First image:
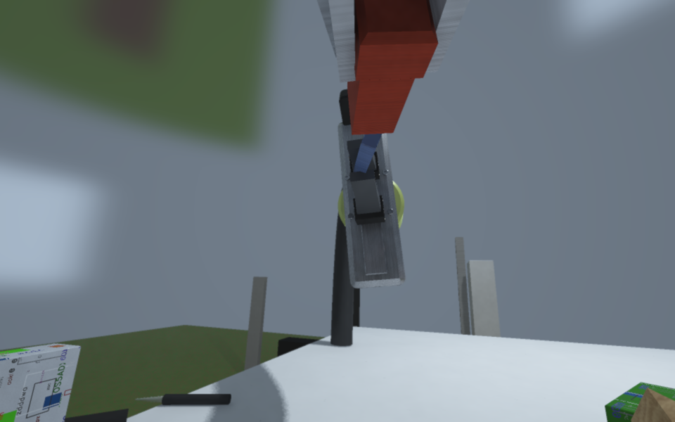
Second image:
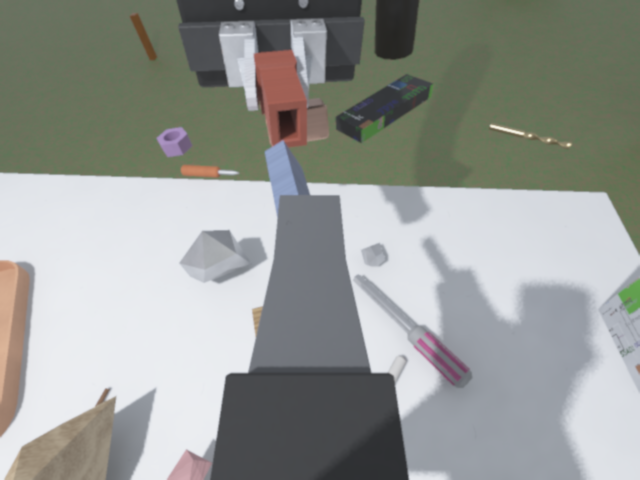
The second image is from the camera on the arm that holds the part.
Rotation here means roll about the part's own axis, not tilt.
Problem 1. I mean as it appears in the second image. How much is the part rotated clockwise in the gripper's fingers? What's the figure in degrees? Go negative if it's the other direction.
-26.6
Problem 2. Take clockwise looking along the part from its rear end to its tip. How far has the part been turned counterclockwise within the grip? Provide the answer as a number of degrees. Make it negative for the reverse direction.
26.6
